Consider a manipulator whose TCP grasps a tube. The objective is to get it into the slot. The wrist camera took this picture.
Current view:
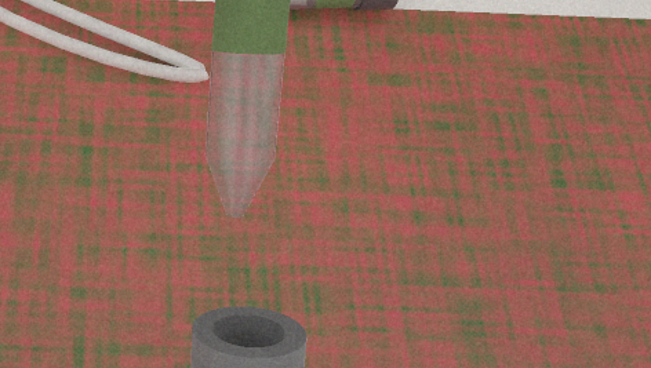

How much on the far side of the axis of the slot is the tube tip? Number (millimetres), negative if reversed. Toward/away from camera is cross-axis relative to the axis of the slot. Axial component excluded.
4
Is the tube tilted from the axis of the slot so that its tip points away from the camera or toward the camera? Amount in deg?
2.0 degrees toward
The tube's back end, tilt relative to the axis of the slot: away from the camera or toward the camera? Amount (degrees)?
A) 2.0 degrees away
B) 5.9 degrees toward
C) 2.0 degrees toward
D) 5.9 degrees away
A
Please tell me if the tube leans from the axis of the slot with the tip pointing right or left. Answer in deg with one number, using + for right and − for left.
-1.9
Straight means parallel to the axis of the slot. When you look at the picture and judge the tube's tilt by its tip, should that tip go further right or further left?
The tip should go further right.
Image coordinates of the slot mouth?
(248, 330)
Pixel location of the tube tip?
(234, 215)
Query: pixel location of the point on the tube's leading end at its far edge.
(235, 212)
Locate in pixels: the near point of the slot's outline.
(248, 347)
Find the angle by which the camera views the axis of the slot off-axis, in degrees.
63.4
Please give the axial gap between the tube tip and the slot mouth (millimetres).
18
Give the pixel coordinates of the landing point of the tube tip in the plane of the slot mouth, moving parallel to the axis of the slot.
(230, 318)
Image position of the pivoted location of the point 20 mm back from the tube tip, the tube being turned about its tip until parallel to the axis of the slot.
(240, 85)
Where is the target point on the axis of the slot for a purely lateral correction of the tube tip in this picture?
(254, 223)
